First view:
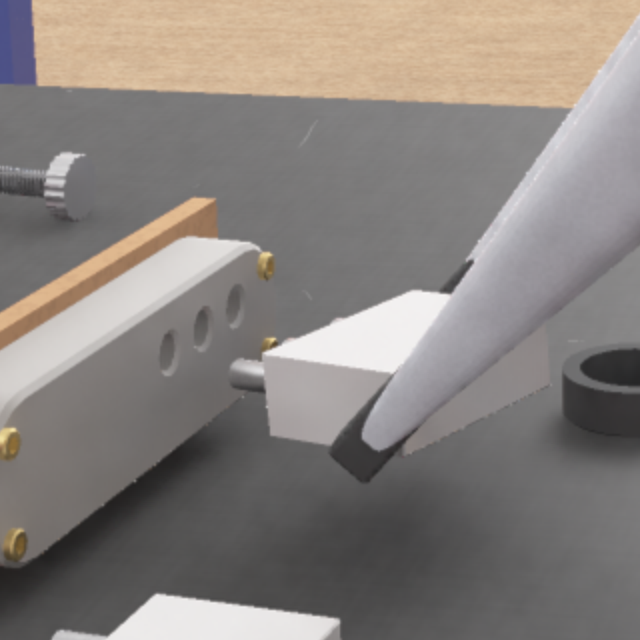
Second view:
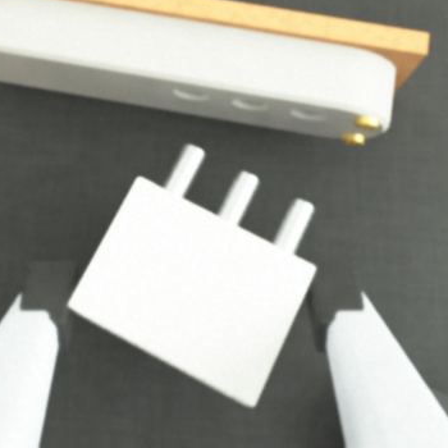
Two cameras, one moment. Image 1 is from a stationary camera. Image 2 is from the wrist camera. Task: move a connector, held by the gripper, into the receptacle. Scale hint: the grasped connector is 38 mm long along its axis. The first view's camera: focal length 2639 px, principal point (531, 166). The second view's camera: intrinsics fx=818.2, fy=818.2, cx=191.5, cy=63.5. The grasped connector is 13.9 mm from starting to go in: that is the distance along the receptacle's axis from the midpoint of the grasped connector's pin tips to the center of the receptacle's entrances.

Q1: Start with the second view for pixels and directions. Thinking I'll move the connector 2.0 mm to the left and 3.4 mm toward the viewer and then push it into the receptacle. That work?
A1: No. Swing the connector's tail end 17 deg to the right and 5 deg away from the viewer, pivoting on its leading end. Then make that move, and guide it straight in.
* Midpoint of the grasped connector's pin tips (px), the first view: (289, 352)
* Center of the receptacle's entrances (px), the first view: (204, 328)
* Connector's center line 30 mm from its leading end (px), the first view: (436, 373)
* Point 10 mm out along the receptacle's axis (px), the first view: (260, 334)
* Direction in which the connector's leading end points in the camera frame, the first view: [-0.80, -0.07, 0.59]
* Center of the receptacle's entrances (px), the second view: (249, 104)
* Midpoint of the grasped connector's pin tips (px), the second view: (248, 177)
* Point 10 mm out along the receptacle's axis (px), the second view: (241, 153)
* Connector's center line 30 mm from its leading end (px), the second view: (179, 316)
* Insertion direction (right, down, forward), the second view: [0.18, -0.94, 0.30]
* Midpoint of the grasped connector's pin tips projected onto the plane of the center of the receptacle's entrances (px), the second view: (259, 110)
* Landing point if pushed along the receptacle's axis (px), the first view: (210, 344)
